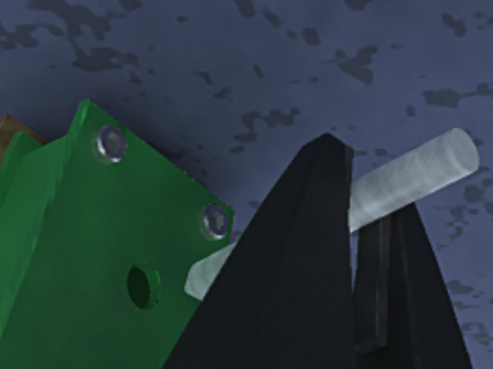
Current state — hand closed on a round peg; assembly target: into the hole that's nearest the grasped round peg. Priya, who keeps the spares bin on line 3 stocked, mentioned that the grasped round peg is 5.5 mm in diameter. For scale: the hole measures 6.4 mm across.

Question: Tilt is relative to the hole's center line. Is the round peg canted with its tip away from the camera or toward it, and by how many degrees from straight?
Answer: Tip away from the camera, 6°
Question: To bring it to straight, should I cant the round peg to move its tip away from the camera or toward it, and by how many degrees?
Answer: Tip toward the camera, 6°
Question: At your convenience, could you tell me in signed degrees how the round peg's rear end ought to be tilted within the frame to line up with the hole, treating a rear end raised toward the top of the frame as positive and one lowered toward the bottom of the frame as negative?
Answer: -5°
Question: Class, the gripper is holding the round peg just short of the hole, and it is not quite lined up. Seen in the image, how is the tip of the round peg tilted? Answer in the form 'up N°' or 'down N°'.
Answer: down 5°
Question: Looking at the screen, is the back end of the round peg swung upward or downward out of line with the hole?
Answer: upward
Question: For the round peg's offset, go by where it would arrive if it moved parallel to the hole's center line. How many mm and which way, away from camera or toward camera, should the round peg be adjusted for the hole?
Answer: 3.4 mm toward the camera.
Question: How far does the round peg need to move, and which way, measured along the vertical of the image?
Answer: 2.5 mm toward the top
